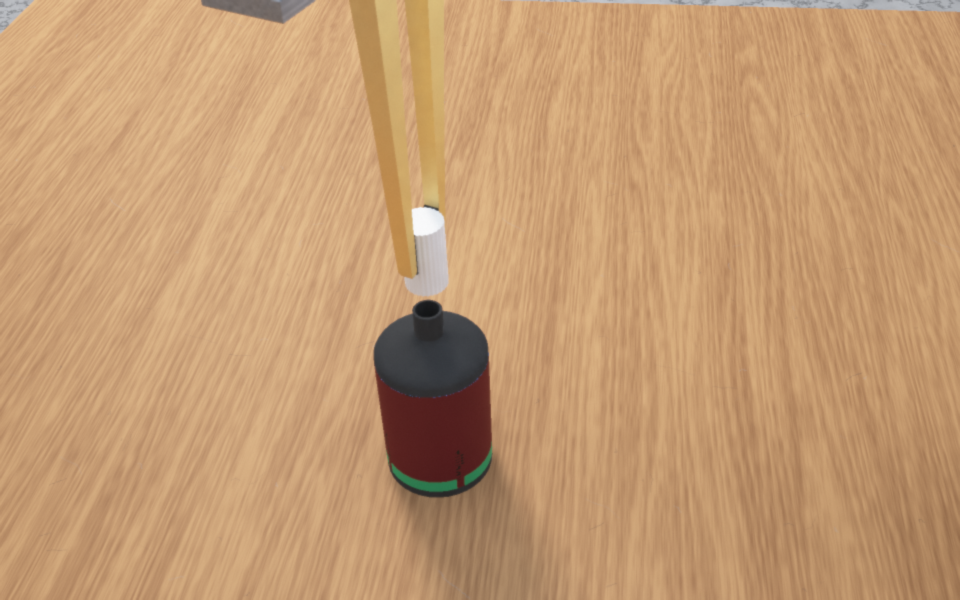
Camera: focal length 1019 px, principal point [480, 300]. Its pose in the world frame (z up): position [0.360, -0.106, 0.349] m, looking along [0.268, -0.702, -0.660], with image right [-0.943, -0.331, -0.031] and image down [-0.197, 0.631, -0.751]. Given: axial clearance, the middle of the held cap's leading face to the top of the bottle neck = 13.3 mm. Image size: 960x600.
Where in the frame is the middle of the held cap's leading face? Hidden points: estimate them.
[426, 281]
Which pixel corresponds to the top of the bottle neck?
[427, 309]
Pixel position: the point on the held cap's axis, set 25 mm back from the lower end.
[421, 225]
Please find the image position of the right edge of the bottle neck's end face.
[442, 307]
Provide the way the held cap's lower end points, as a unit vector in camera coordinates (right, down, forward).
[0.04, 0.74, 0.67]
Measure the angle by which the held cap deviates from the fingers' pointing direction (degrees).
1 degree
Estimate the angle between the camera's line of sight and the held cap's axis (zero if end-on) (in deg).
49 degrees
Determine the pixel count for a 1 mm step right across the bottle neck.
2.8
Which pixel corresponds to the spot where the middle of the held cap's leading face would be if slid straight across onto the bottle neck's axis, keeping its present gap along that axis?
[424, 281]
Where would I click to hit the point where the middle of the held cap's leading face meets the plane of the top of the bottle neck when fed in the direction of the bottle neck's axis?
[429, 309]
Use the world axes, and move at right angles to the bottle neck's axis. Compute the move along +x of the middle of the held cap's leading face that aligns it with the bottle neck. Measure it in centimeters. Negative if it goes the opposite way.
0.1
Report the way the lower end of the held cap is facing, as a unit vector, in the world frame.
[0.00, -0.01, -1.00]
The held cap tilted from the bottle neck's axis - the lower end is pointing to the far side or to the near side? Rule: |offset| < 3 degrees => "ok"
ok
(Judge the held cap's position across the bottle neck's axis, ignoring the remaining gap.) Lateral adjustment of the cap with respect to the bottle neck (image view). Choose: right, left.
Left
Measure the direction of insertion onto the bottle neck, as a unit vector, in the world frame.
[0.00, 0.00, -1.00]
